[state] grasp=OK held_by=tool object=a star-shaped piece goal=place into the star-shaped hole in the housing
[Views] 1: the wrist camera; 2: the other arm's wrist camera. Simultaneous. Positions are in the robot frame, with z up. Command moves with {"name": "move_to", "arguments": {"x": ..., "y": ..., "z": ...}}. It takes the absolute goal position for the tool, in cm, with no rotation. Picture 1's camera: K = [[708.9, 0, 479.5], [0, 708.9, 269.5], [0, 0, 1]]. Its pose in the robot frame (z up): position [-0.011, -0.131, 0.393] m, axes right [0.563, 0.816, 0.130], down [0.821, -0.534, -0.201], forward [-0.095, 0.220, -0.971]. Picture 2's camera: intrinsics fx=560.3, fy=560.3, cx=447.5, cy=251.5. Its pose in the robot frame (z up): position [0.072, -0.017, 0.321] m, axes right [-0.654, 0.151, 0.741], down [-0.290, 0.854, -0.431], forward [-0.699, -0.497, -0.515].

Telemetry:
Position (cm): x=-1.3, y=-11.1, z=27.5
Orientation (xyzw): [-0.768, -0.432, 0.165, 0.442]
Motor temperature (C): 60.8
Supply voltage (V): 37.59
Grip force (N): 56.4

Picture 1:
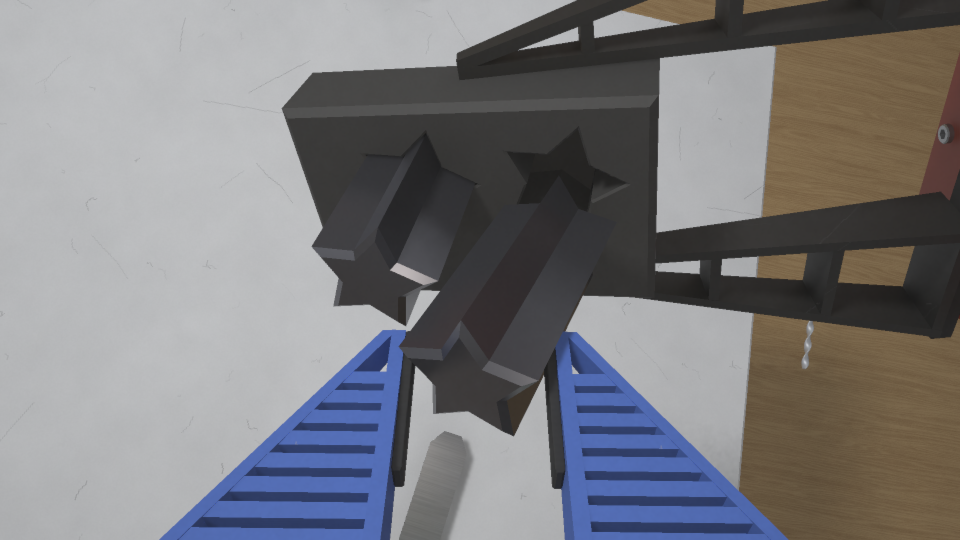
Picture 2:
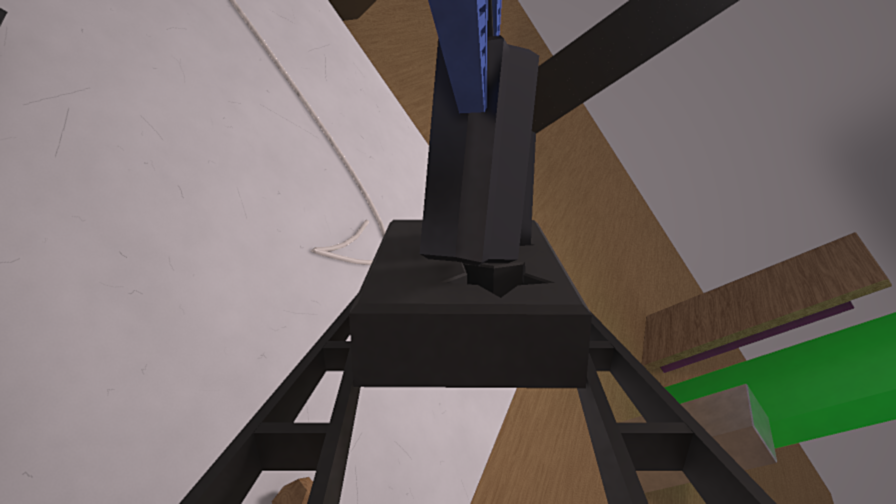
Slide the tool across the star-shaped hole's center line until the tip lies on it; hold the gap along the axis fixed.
{"name": "move_to", "arguments": {"x": -1.8, "y": -11.0, "z": 28.1}}
